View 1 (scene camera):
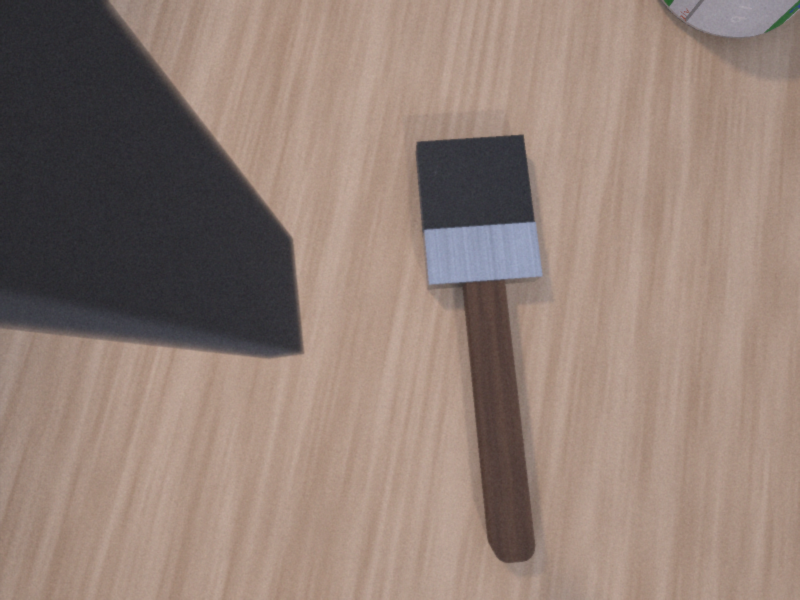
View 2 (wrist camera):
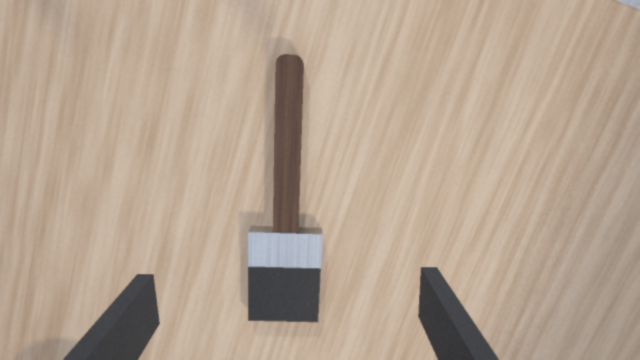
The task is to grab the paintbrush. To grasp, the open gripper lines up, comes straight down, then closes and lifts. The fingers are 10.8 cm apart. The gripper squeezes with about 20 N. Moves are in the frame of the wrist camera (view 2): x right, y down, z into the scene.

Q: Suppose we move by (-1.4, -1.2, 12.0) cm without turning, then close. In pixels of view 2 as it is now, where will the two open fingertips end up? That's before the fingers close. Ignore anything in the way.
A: (205, 231) and (358, 228)

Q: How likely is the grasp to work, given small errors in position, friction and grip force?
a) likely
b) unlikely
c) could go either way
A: a

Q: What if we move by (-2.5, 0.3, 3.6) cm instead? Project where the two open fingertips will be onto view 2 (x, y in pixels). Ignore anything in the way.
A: (136, 283) and (352, 277)
